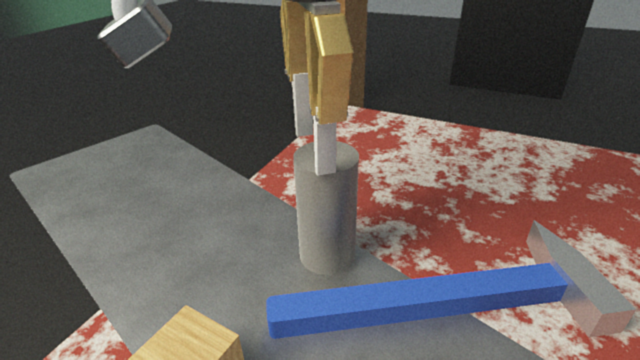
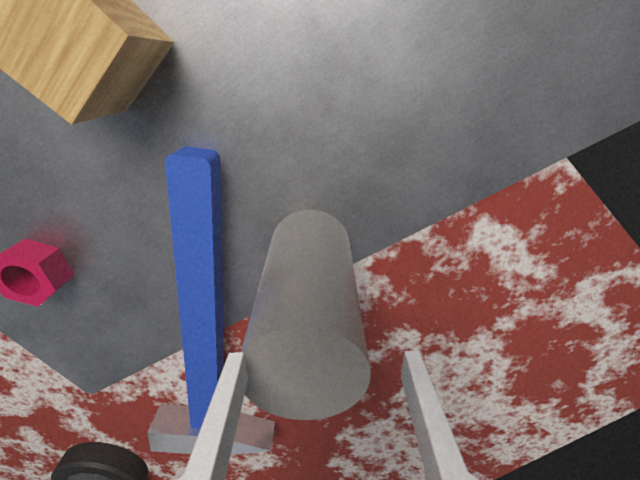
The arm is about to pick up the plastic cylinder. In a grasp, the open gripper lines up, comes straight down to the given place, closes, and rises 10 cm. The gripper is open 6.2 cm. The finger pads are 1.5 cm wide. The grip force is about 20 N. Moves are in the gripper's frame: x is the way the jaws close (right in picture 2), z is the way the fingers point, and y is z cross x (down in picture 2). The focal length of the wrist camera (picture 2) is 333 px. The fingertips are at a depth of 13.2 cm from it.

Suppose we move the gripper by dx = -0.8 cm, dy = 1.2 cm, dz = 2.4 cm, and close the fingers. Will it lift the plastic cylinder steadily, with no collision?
Yes

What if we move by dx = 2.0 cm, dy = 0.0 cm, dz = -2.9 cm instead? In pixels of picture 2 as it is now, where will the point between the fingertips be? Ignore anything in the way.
(387, 437)

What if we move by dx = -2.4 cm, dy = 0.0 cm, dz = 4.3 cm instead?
(277, 298)

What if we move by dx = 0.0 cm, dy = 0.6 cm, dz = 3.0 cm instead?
(323, 324)

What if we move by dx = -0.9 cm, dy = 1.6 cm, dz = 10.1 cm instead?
(310, 264)

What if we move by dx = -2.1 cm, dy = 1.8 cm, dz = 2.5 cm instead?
(280, 351)

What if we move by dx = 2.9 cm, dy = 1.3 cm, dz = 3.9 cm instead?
(379, 323)

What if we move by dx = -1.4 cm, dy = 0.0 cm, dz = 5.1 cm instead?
(296, 288)

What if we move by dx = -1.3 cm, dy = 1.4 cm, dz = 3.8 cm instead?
(298, 326)
